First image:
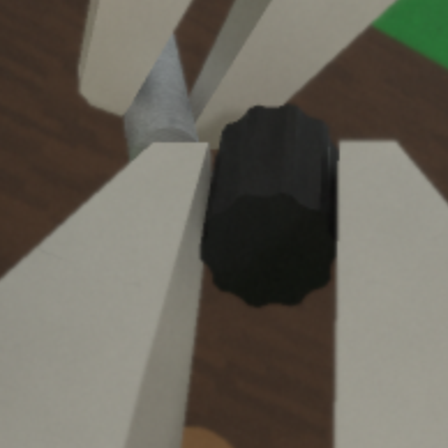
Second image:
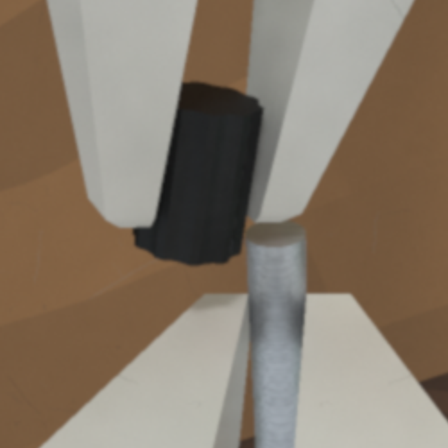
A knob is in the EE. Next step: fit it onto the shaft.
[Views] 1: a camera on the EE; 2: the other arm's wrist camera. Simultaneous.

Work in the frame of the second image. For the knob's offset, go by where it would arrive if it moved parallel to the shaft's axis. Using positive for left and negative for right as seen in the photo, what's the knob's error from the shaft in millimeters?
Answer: +12.6 mm
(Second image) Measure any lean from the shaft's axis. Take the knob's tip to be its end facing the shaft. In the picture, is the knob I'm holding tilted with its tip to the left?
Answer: Yes
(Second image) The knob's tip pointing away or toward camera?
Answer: toward
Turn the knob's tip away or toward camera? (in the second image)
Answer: away
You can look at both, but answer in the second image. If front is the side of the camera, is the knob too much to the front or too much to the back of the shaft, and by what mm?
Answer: Too much to the front, 4.8 mm.
